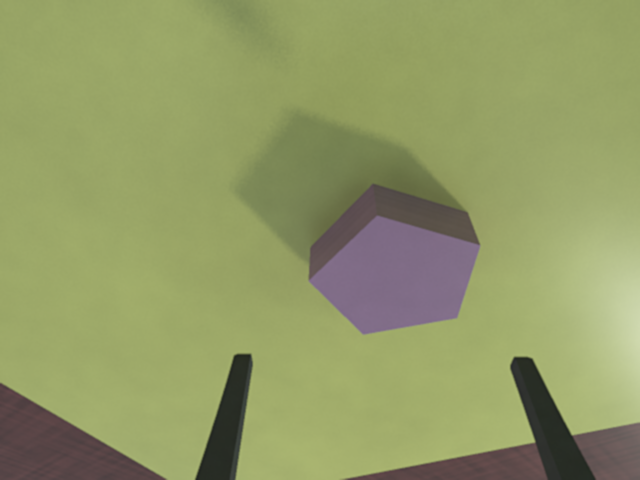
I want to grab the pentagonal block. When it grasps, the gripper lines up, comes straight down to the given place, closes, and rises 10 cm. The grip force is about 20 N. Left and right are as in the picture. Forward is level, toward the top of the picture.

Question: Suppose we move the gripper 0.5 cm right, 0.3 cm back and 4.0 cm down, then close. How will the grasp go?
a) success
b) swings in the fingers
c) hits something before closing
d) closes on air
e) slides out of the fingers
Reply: a

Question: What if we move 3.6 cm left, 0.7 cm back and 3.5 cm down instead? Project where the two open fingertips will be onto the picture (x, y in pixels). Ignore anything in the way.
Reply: [166, 283] and [371, 285]

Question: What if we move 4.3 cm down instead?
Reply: [268, 255] and [474, 256]

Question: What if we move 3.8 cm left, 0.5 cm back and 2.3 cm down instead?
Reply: [147, 306] and [367, 308]

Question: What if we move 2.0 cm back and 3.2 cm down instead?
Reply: [269, 315] and [469, 317]

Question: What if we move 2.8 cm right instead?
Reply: [351, 359] and [613, 362]

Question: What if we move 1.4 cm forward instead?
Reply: [246, 325] and [527, 328]

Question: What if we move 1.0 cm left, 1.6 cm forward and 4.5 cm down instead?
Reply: [237, 215] and [454, 216]

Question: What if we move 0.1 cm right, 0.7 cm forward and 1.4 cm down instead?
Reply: [258, 304] and [506, 306]
